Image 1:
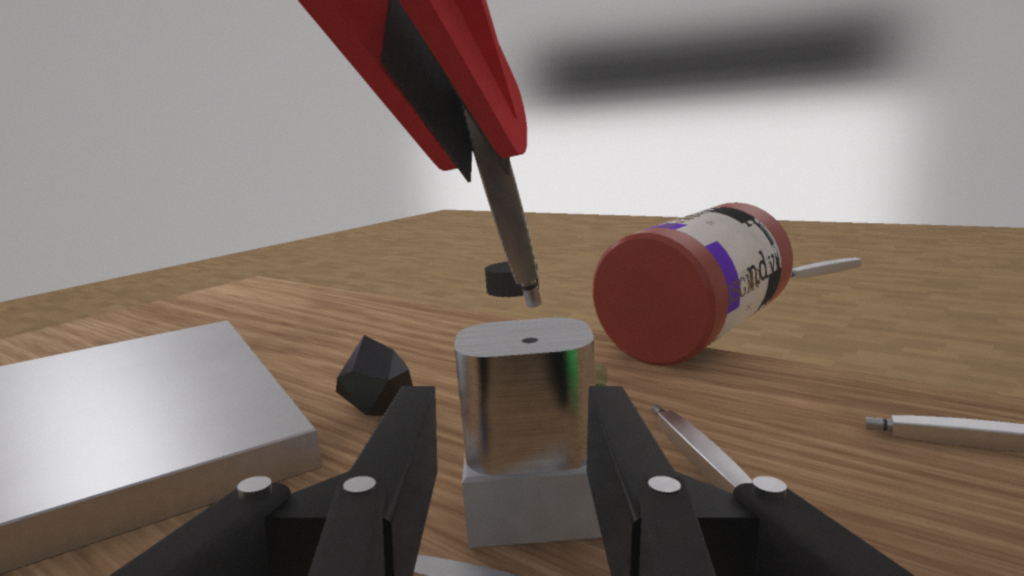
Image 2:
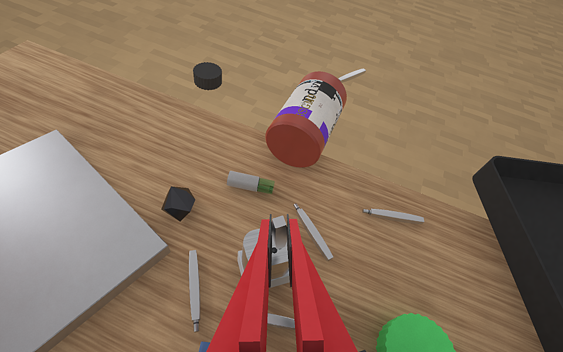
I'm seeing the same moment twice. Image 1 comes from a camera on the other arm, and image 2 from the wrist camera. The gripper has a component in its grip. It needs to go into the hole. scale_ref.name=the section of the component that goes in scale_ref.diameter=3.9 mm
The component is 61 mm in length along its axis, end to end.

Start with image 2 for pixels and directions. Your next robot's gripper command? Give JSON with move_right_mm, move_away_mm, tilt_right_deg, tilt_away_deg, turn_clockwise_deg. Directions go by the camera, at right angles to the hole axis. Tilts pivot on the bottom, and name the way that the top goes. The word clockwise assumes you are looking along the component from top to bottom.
{"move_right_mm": -2.7, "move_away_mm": 1.0, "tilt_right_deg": 4, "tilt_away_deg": 15, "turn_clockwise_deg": 0}

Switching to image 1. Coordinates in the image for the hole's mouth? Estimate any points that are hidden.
(529, 340)

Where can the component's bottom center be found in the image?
(534, 304)

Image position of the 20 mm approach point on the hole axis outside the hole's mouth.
(524, 264)

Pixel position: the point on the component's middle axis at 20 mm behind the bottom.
(513, 230)

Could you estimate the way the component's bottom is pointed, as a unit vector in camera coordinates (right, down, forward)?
[0.26, 0.88, 0.40]

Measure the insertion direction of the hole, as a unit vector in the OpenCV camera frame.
[0.07, 0.97, 0.25]

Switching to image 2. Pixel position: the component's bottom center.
(279, 246)

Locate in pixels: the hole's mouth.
(274, 250)

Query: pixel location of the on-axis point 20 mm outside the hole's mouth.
(278, 237)

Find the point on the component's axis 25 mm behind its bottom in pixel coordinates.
(279, 238)

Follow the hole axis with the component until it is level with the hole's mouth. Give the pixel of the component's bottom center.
(277, 252)

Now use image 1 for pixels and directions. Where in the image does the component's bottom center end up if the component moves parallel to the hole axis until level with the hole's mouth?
(537, 342)
